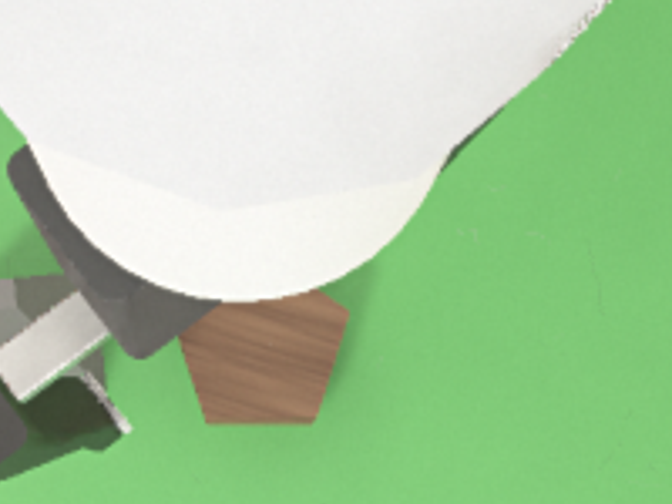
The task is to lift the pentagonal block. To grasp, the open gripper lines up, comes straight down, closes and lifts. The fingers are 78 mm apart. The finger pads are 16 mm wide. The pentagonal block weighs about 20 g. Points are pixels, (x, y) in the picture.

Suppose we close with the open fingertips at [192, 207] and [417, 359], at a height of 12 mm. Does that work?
Yes
